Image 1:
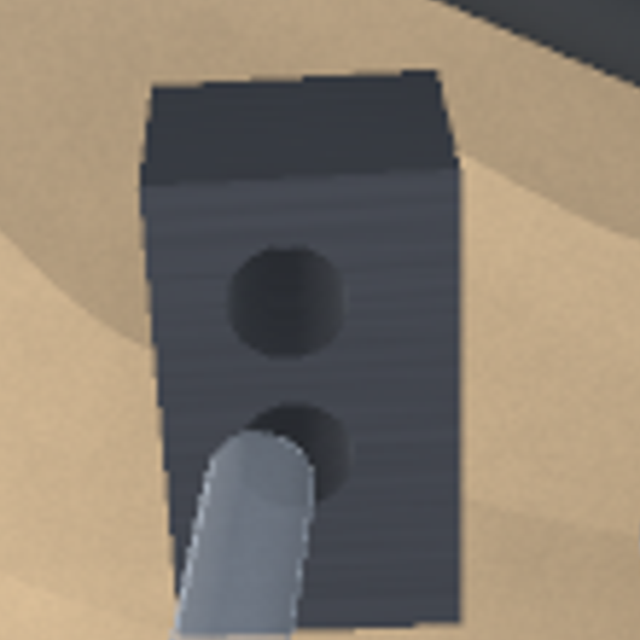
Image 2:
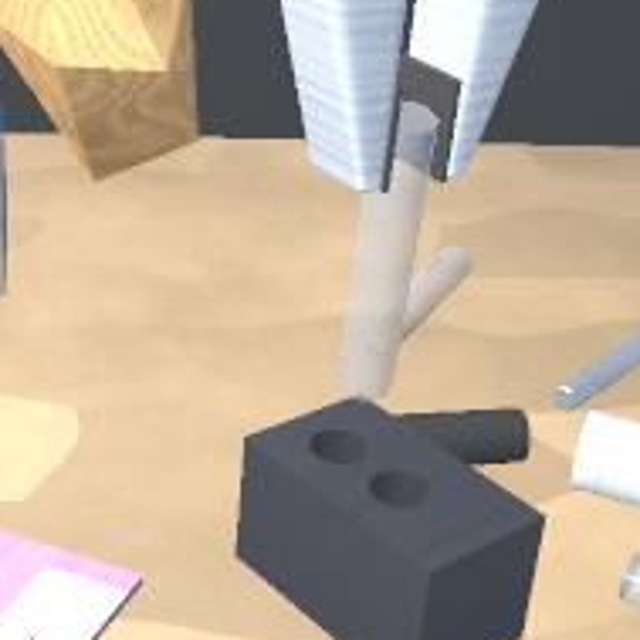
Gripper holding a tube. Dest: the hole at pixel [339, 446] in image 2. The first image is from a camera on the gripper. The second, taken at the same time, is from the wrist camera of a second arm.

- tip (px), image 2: (363, 393)
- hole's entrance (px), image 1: (287, 303)
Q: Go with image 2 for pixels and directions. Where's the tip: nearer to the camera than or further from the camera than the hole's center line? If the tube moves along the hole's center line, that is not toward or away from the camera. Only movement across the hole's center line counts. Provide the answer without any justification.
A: nearer
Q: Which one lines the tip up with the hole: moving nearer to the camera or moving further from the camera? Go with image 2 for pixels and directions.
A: further
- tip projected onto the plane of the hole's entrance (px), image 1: (265, 371)
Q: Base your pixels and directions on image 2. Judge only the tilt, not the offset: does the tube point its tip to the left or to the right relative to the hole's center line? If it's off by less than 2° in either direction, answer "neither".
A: neither
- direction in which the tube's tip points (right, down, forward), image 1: [0.13, -0.65, 0.75]
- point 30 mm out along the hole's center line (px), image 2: (358, 284)
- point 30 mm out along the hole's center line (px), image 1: (292, 485)
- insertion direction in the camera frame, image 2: [-0.10, 0.89, 0.45]
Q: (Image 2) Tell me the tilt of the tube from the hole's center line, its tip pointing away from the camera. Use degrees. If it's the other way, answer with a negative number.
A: 12.0
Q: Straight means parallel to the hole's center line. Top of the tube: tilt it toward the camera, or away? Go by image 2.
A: Away
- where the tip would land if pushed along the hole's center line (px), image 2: (354, 468)
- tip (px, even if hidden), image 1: (266, 453)
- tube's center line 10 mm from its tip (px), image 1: (250, 537)
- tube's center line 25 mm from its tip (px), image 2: (383, 267)
